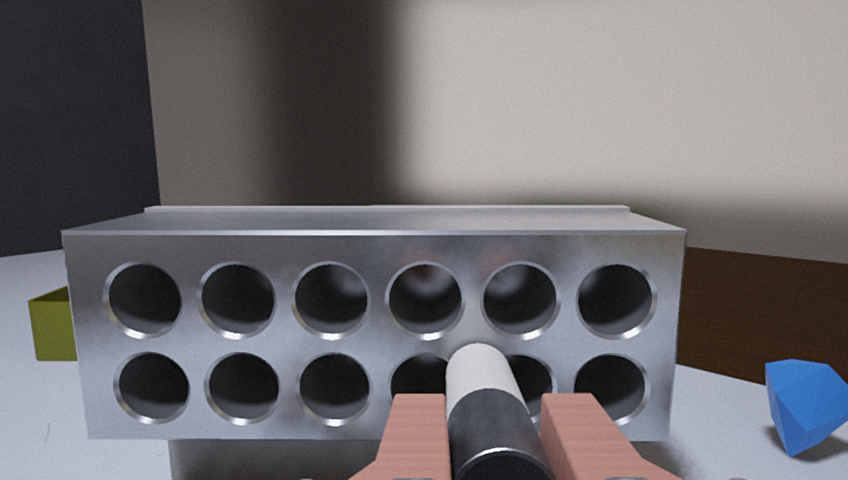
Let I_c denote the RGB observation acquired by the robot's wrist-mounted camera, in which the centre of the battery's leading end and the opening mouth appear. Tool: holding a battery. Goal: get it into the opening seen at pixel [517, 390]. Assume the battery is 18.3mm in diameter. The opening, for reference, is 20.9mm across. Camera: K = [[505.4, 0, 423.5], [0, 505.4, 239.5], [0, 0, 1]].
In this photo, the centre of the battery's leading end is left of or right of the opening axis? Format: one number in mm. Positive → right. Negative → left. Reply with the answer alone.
-10
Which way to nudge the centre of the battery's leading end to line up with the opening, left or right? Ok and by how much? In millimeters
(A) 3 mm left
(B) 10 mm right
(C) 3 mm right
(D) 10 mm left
B
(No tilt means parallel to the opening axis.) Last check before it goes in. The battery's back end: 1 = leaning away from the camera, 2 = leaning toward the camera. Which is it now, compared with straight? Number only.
2
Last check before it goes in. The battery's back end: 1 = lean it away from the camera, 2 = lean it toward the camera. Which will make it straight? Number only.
1
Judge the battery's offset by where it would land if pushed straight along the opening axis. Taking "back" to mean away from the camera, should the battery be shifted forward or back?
back
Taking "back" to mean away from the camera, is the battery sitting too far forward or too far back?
too far forward
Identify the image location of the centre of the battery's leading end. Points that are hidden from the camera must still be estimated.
[478, 374]
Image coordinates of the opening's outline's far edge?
[526, 421]
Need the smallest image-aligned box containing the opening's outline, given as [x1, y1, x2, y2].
[482, 356, 553, 422]
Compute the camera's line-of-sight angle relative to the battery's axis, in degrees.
18
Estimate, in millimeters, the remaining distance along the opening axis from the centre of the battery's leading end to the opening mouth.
2 mm
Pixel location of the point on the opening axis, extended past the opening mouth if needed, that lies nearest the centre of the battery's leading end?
[519, 393]
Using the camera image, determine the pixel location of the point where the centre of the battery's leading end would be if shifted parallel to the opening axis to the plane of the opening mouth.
[477, 371]
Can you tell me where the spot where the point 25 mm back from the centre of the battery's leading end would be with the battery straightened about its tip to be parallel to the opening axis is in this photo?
[487, 420]
